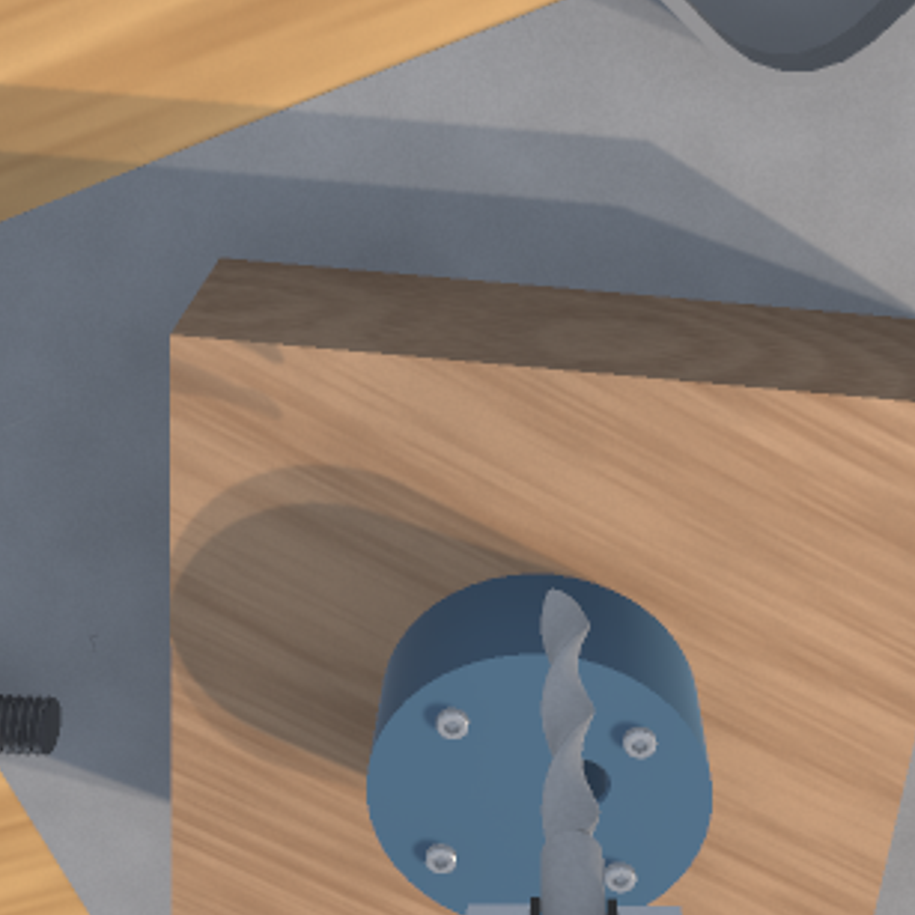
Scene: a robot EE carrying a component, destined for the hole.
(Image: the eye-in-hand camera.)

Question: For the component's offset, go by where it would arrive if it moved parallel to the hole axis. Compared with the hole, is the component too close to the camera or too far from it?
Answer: Too close
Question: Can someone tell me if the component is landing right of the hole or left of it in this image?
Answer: It's landing left of it.
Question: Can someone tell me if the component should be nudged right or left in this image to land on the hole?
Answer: It should be nudged right.
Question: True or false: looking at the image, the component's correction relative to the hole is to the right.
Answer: True
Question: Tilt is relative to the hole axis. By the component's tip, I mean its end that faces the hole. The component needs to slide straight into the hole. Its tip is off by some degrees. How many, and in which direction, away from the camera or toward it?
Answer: 3 degrees, toward the camera.
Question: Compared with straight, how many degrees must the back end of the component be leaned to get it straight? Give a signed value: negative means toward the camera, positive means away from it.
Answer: -3°
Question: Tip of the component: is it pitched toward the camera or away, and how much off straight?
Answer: Toward, 3°
